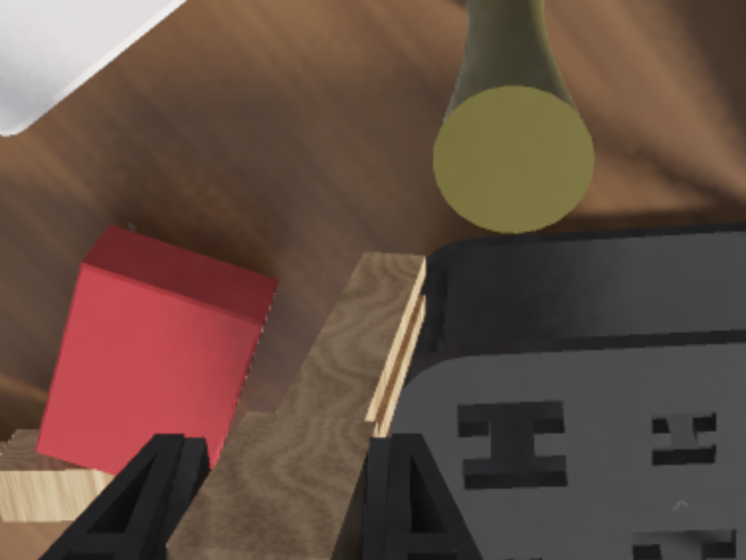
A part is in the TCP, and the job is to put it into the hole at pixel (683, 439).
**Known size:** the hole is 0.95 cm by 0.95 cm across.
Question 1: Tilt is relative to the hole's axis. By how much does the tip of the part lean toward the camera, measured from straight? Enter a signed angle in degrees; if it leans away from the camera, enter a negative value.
-10°
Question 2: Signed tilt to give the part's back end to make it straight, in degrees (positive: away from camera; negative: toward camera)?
+10°
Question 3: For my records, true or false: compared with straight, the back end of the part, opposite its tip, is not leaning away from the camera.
True
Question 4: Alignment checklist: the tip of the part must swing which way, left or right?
left
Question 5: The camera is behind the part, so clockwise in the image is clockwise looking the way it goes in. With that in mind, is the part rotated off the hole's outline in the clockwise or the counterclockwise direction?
It's rotated off in the clockwise direction.
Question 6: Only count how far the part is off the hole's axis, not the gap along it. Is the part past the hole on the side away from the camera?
No
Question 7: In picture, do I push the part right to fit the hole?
Yes
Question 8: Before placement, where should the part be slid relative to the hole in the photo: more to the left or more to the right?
It should be slid more to the right.
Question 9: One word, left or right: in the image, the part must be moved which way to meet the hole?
right
